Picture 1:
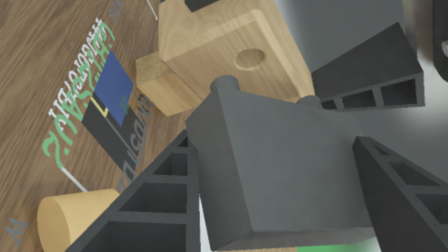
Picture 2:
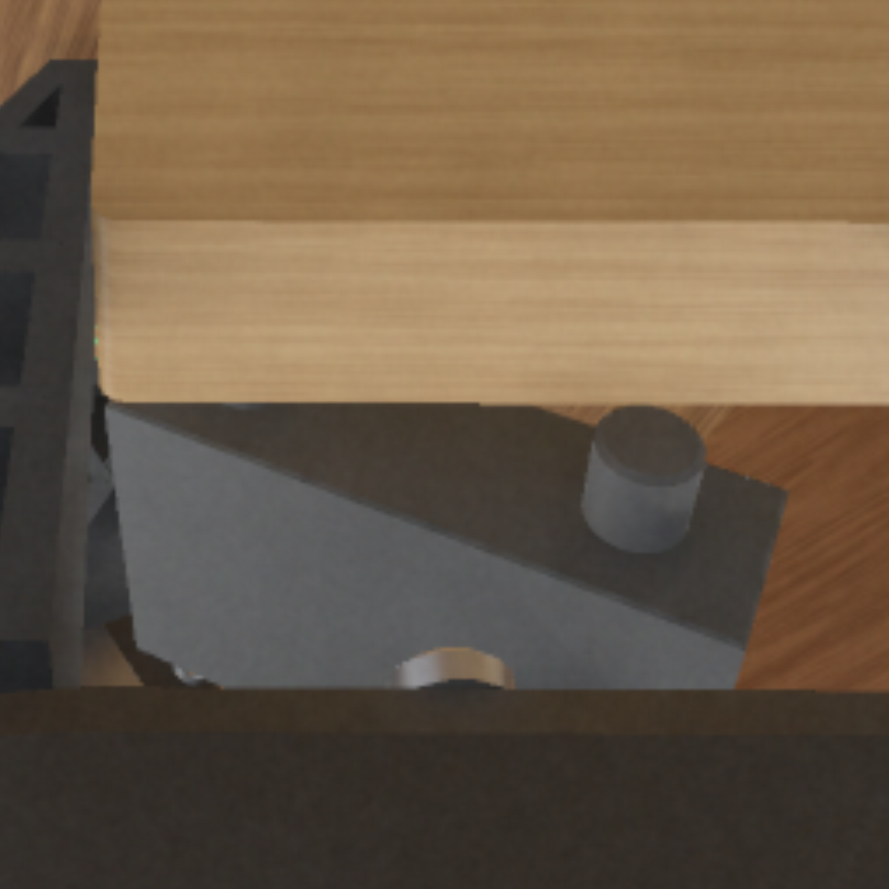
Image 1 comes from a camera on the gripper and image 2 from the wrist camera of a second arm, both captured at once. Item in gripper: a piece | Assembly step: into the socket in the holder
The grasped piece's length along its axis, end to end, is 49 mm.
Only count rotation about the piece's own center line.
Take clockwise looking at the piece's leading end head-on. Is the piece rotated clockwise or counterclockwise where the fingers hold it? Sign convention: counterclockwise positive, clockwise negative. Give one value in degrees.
28
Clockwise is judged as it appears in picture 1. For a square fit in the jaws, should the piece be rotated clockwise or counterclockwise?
Counterclockwise
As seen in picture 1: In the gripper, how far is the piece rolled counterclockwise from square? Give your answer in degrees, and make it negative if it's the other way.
-28
